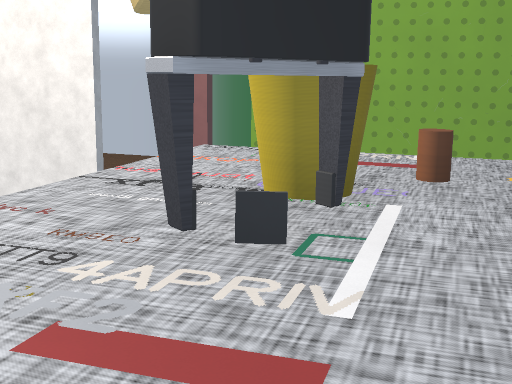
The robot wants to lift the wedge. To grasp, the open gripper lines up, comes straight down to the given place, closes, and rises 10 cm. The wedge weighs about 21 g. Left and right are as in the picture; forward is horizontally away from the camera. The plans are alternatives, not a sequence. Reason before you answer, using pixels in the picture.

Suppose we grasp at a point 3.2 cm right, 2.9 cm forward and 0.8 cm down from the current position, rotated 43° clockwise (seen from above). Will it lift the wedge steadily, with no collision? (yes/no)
Open fingertips: (253, 217) and (404, 222)
Their height above the table: 0.5 cm
Way in: a finger hits the wedge at (251, 194).
Answer: no

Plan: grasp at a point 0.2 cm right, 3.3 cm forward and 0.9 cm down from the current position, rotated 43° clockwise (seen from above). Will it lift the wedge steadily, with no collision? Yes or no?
Open fingertips: (191, 216) and (338, 221)
Their height above the table: 0.4 cm
Way in: clear.
The fingers overlap it by 1.3 cm from their tips.
Width at the pads: 2.2 cm
Once gripped, the pads press on it head-on.
Weight: about 21 g
Center of mass: (264, 211), 0.1 cm horizontally from the middle of where it's gripped
The pads can hold that.
Answer: Yes

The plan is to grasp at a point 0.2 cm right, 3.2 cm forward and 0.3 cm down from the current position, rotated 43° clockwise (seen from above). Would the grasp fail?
Open fingertips: (192, 204) and (340, 209)
Their height above the table: 1.1 cm
Way in: clear.
The fingers overlap it by 0.7 cm from their tips.
Width at the pads: 2.2 cm
Once gripped, the pads press on it head-on.
Weight: about 21 g
Center of mass: (264, 211), 0.0 cm horizontally from the middle of where it's gripped
The pads can hold that.
Answer: No

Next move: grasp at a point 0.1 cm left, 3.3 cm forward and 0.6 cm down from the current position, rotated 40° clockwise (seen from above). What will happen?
Open fingertips: (185, 209) and (333, 212)
Their height above the table: 0.8 cm
Way in: clear.
The fingers overlap it by 0.9 cm from their tips.
Width at the pads: 2.2 cm
Once gripped, the pads press on it head-on.
Weight: about 21 g
Center of mass: (264, 211), 0.1 cm horizontally from the middle of where it's gripped
The pads can hold that.
Answer: It's held firmly, and lifts cleanly.

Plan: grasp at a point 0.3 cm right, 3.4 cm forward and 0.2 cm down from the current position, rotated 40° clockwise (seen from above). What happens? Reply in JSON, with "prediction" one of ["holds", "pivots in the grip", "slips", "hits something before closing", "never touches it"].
Open fingertips: (193, 201) and (341, 205)
Their height above the table: 1.2 cm
Way in: clear.
The fingers overlap it by 0.5 cm from their tips.
Width at the pads: 2.2 cm
Once gripped, the pads press on it head-on.
Weight: about 21 g
Center of mass: (264, 211), 0.2 cm horizontally from the middle of where it's gripped
The pads can hold that.
Answer: {"prediction": "holds"}
